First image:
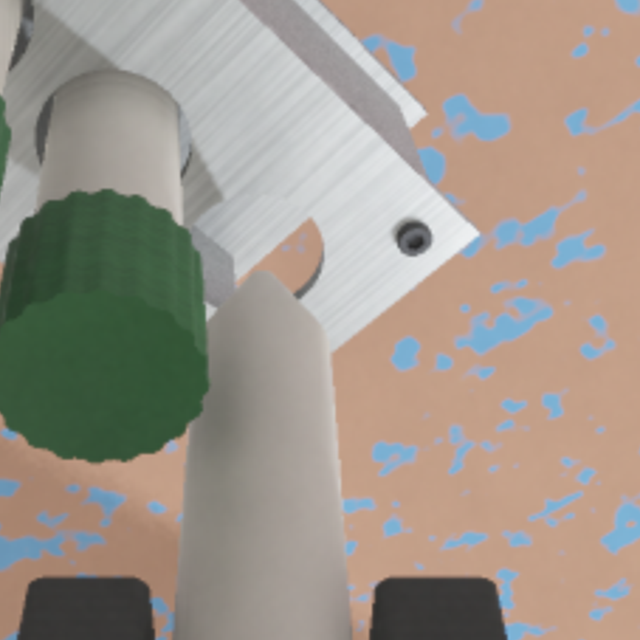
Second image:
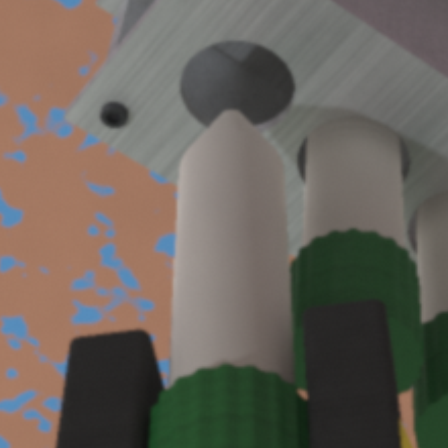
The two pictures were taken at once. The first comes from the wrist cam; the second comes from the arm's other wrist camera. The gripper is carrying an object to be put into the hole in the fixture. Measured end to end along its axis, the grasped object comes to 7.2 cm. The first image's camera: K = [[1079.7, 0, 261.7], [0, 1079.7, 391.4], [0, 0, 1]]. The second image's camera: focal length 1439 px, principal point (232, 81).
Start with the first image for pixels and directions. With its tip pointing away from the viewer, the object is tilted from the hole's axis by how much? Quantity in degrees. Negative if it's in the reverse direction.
-1
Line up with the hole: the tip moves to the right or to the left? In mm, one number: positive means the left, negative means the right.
+0.6
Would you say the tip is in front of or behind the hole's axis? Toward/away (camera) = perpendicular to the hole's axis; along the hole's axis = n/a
In front
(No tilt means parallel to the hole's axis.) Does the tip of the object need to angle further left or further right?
Further left
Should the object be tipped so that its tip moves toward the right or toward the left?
Its tip should move toward the left.
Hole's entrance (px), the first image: (253, 257)
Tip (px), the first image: (262, 283)
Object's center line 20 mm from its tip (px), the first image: (262, 402)
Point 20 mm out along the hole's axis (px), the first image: (267, 364)
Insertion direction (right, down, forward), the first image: [-0.07, -0.64, 0.77]
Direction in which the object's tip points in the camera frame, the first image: [0.00, -0.65, 0.76]
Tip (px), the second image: (231, 119)
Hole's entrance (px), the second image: (237, 89)
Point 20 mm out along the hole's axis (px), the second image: (227, 175)
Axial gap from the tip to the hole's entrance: 6.4 mm
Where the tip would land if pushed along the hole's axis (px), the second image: (234, 93)
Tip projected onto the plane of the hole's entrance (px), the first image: (258, 252)
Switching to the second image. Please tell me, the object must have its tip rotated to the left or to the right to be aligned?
To the right.
